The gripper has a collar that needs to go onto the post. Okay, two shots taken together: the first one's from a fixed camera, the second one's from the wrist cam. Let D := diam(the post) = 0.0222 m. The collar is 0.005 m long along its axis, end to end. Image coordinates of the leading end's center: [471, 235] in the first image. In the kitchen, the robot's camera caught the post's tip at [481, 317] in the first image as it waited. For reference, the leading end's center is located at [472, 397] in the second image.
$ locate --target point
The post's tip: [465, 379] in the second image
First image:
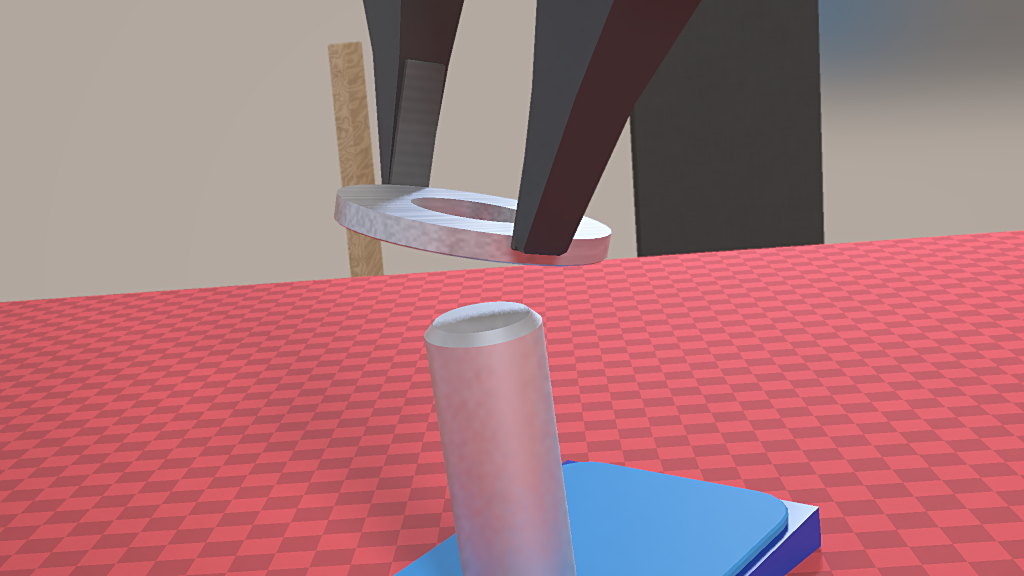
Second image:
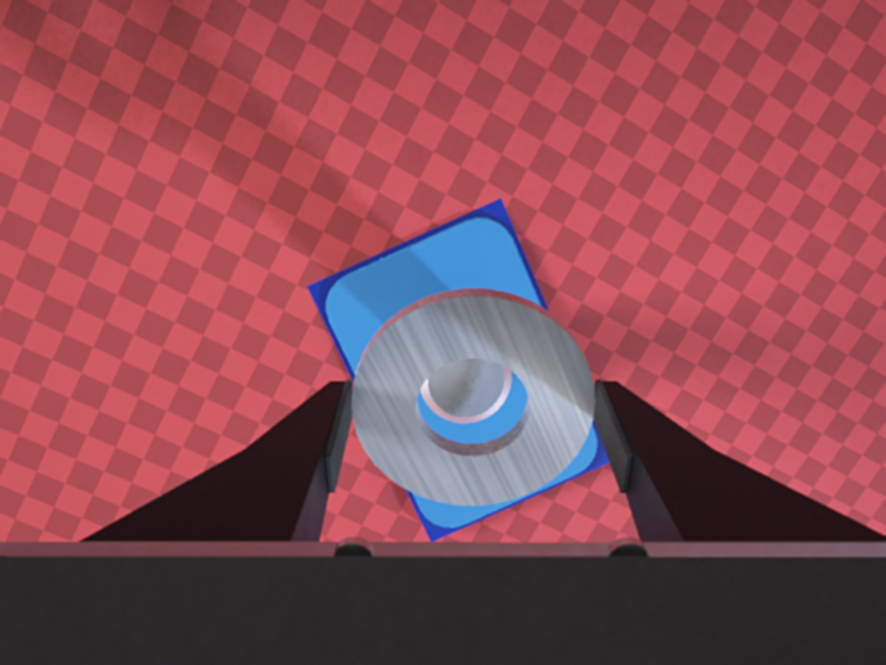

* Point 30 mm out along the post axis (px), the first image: [458, 158]
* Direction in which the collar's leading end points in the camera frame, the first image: [-0.15, 0.97, 0.19]
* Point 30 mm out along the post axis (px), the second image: [479, 414]
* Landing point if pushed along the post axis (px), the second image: [465, 381]
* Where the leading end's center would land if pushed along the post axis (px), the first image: [483, 316]
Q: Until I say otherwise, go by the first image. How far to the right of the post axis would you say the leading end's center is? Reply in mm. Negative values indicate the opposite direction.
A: +0.3
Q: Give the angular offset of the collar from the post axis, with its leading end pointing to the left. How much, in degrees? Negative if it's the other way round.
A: +16
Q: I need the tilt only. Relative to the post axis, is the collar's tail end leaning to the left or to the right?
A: Right
